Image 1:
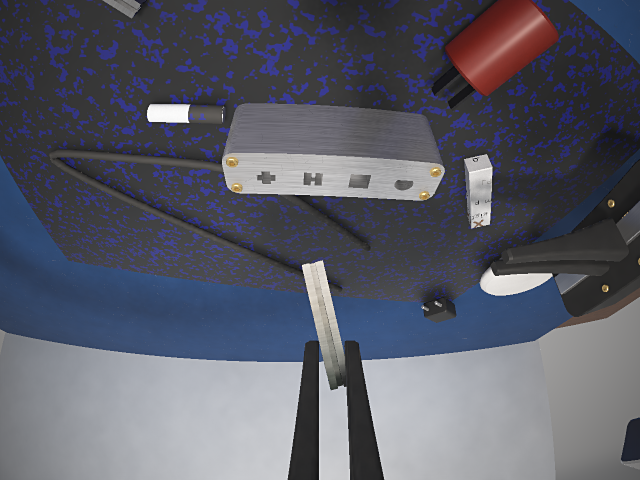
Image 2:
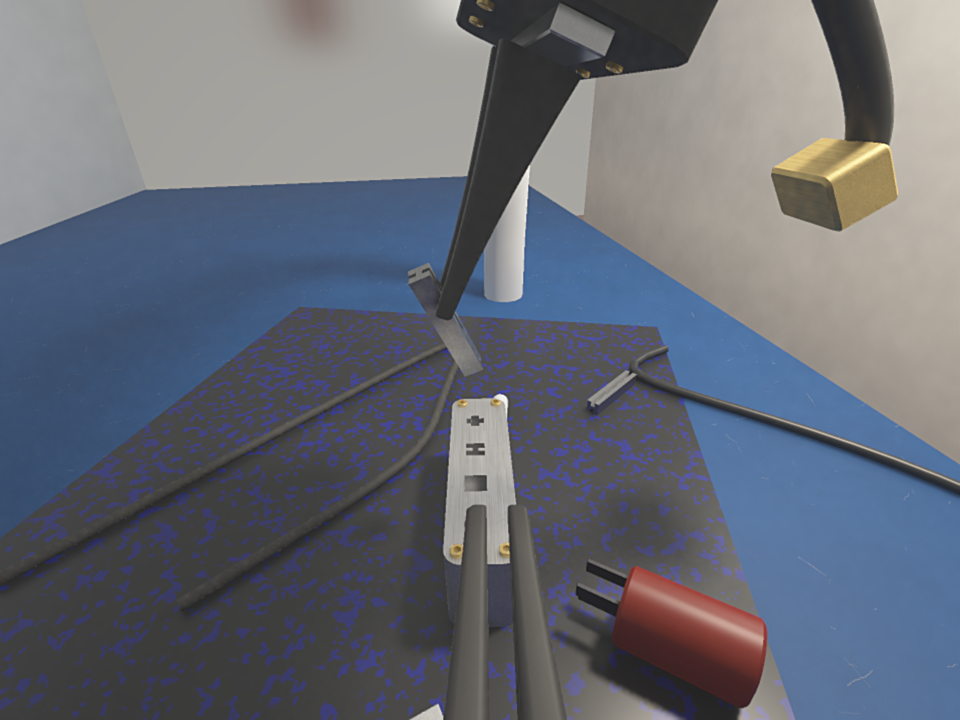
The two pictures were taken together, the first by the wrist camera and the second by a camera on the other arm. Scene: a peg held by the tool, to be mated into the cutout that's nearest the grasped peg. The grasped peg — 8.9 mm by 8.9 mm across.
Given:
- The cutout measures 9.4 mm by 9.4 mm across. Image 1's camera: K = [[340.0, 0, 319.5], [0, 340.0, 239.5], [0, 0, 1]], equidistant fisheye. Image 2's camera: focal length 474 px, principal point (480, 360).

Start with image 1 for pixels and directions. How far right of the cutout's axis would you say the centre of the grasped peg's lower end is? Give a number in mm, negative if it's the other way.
-0.2
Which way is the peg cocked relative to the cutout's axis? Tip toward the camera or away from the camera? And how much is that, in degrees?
22° toward
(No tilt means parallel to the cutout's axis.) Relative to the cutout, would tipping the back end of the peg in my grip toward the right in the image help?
No
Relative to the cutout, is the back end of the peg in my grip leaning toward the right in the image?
Yes
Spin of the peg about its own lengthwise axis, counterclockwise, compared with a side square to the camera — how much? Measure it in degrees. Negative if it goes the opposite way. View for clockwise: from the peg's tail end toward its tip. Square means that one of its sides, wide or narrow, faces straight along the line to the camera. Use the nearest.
-2
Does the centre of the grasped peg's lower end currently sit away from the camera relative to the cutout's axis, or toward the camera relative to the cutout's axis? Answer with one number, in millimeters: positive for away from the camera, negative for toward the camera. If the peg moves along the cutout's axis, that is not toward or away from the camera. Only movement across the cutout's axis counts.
0.0
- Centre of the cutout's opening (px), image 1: (313, 179)
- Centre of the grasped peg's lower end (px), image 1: (312, 263)
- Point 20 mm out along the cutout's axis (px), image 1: (312, 211)
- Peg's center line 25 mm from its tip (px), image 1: (325, 320)
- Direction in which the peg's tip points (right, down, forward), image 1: [-0.22, -0.96, 0.15]
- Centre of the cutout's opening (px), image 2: (475, 449)
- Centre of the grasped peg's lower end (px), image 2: (473, 366)
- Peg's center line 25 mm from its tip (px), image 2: (450, 327)
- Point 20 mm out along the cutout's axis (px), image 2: (474, 416)
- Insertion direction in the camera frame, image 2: [0.02, 0.87, 0.49]
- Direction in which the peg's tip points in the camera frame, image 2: [0.37, 0.66, 0.65]
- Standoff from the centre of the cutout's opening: 47.6 mm
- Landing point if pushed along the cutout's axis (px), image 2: (475, 448)
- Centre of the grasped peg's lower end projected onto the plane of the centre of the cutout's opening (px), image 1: (312, 179)
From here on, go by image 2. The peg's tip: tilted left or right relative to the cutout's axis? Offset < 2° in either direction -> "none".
Right
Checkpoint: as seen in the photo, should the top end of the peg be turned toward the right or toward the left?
right
